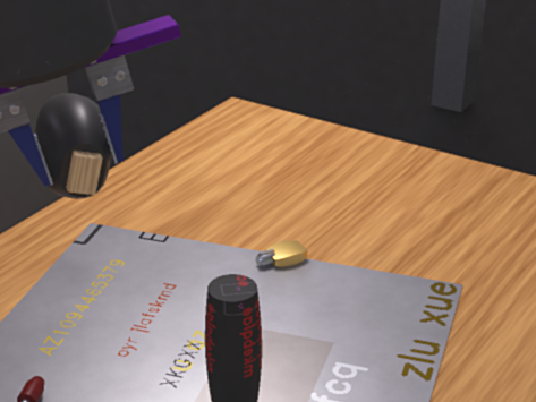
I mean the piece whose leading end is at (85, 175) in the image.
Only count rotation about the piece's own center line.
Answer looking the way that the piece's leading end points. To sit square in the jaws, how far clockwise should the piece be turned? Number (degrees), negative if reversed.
+27.2
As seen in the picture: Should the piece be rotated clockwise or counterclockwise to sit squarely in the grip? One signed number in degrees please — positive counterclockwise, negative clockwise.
+27.2
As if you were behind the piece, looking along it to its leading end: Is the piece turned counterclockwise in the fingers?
yes
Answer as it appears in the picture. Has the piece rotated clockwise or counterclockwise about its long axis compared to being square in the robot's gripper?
clockwise
